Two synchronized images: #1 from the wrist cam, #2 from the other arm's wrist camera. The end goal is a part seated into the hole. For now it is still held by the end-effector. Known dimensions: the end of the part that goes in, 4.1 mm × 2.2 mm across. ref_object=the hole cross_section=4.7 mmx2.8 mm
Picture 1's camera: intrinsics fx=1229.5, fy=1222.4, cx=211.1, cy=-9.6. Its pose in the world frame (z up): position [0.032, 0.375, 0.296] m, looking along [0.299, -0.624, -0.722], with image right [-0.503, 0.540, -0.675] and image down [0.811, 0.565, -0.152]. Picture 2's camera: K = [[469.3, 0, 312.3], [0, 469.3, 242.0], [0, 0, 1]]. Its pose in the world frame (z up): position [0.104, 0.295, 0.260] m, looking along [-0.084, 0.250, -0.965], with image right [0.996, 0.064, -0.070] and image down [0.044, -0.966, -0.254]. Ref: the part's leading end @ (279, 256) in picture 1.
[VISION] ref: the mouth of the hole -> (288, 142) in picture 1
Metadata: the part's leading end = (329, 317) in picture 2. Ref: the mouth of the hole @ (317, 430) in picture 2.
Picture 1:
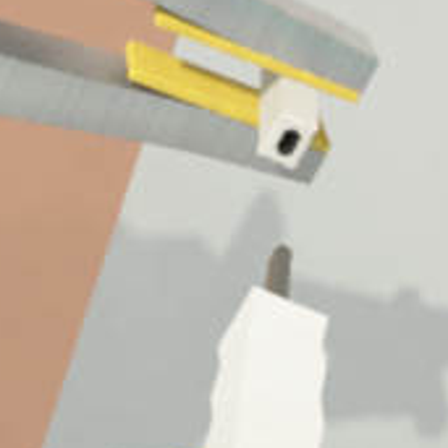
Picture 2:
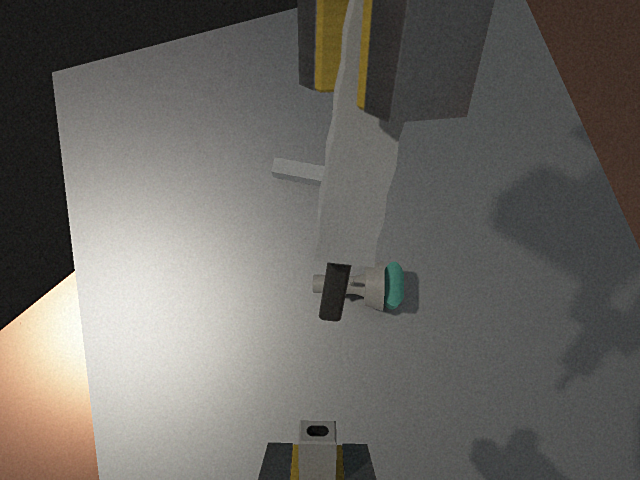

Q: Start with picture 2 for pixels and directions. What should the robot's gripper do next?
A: Tilt the part's rear end 7° left, pivoting on its tip. Shift the part 2.0 mm left. Then push it straight in.
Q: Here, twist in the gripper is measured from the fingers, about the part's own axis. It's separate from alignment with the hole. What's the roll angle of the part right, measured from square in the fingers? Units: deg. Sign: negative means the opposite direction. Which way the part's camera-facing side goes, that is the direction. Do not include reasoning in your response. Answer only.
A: -23
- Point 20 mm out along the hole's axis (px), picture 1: (289, 208)
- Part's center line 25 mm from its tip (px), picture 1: (265, 402)
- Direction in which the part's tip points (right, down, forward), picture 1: [0.11, -0.42, 0.90]
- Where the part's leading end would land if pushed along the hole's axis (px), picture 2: (327, 432)
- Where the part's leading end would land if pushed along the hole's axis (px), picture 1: (279, 152)
